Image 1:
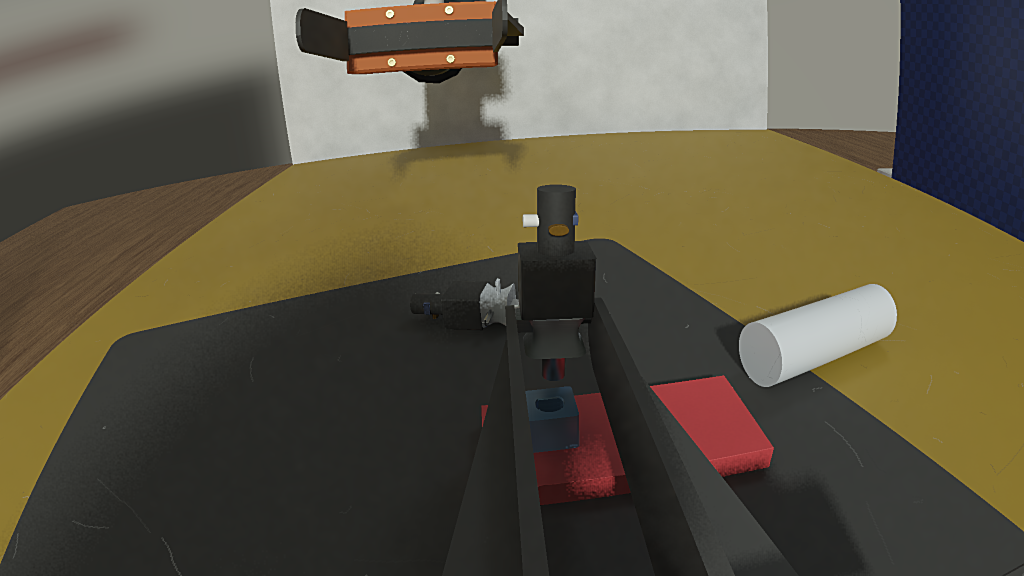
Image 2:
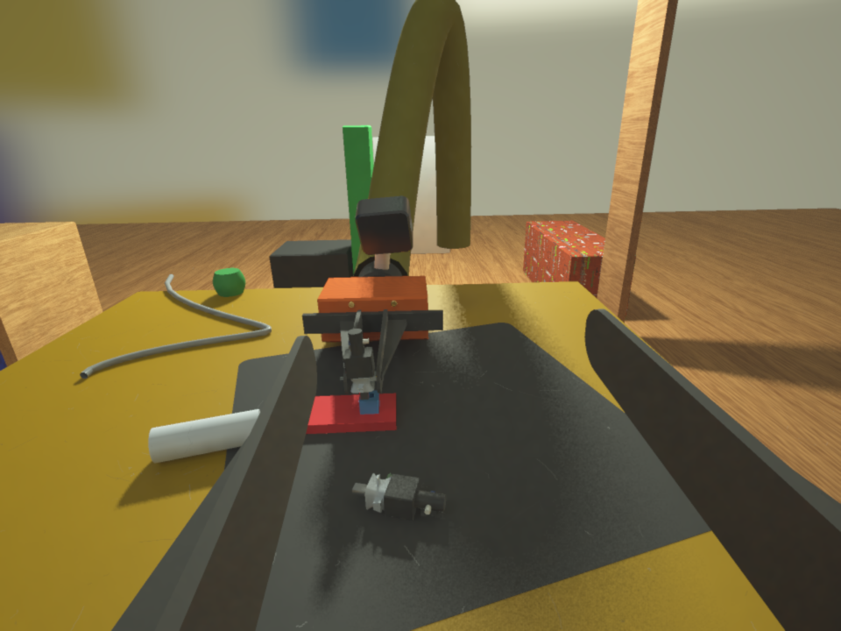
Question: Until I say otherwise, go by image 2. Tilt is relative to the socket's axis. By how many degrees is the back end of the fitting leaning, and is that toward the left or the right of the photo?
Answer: 4°, toward the left.

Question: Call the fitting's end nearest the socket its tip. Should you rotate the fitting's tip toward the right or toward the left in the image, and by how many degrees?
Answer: Toward the left, 4°

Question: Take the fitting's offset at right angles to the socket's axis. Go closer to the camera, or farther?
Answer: Farther.

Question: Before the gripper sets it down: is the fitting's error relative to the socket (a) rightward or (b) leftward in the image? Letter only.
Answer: b
